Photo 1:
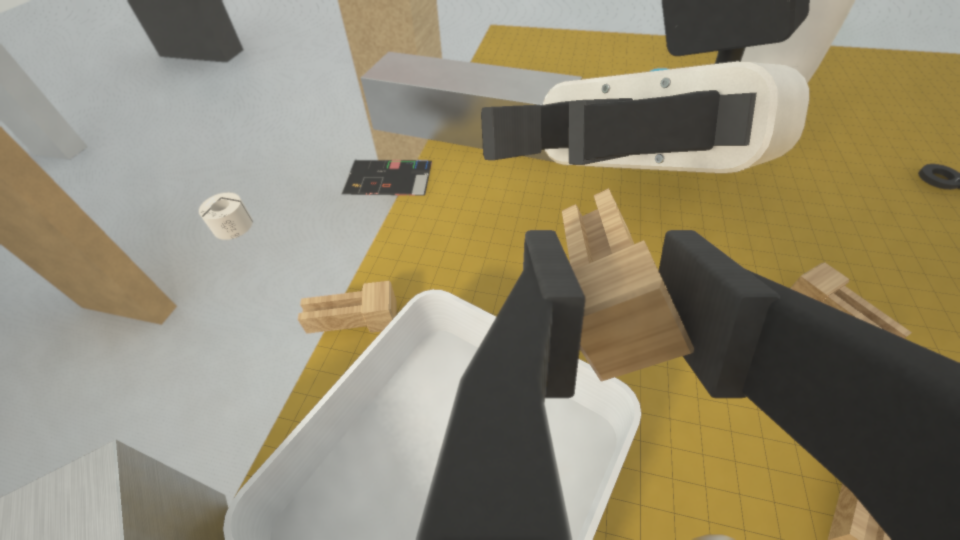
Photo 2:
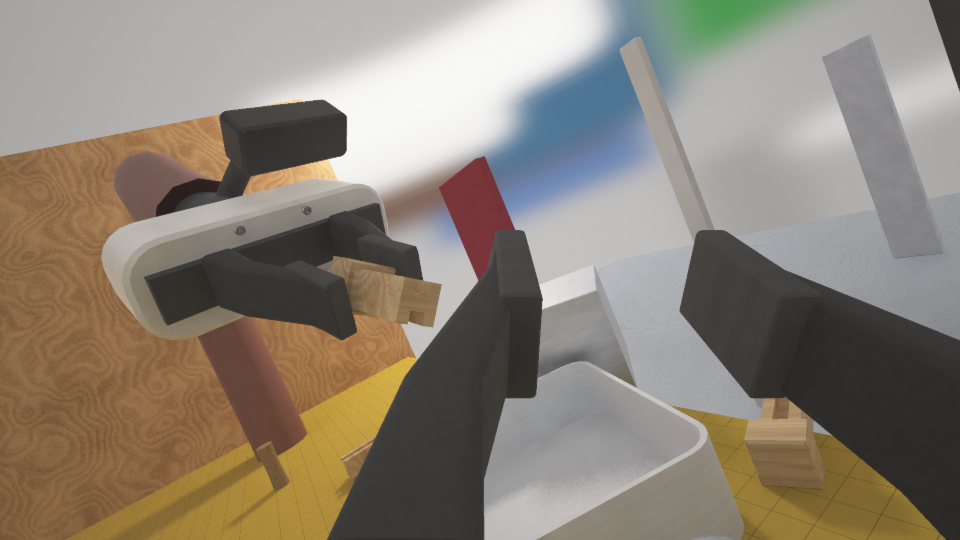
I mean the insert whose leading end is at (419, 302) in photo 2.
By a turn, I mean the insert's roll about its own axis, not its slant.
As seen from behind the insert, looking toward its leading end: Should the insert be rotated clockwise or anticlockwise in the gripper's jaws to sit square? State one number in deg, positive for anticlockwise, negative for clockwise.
-32
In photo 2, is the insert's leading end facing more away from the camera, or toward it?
Toward
